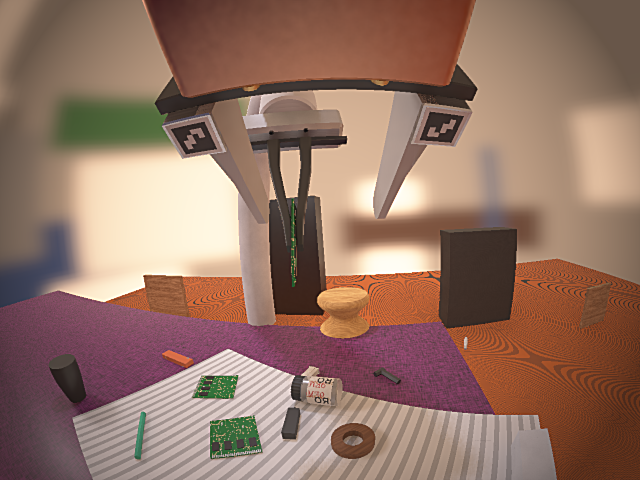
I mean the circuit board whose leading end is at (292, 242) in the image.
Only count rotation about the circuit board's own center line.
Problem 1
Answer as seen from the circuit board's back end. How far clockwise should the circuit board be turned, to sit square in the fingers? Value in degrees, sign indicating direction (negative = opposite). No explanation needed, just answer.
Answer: 4
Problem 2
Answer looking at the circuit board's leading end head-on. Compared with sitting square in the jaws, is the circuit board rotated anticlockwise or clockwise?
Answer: Clockwise
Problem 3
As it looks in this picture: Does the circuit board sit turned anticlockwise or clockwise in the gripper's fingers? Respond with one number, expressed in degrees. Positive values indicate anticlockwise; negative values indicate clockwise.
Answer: -4
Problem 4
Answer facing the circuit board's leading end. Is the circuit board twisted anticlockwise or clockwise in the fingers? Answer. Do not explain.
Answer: Clockwise
